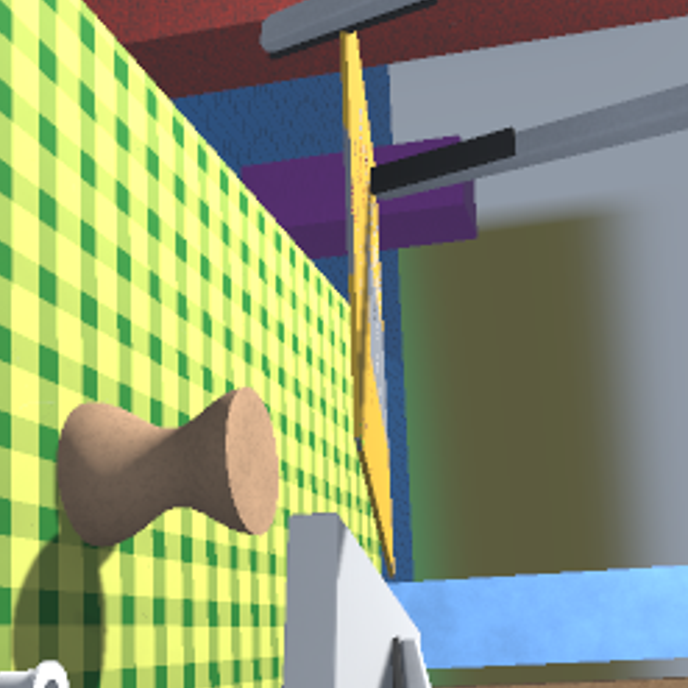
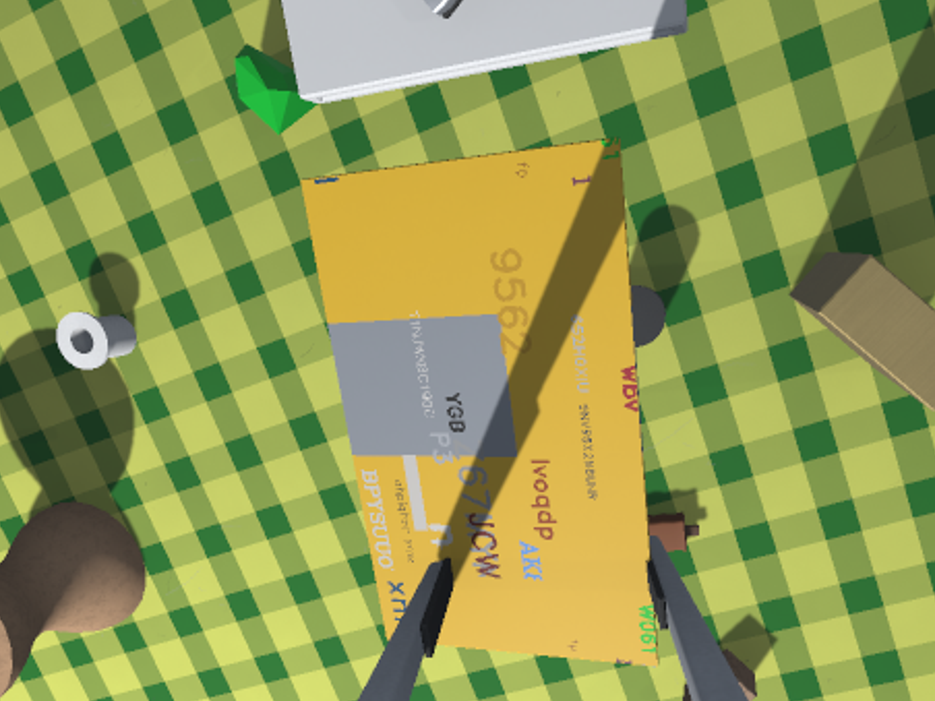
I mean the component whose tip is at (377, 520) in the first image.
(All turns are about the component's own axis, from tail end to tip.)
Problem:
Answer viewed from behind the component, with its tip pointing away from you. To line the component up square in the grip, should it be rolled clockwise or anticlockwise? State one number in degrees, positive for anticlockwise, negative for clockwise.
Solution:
-20.1

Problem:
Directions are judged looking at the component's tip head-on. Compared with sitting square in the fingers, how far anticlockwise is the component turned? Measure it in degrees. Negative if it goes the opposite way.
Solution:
-20.1

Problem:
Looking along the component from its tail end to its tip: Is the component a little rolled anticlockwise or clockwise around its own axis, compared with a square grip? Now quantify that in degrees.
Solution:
20.1 degrees anticlockwise
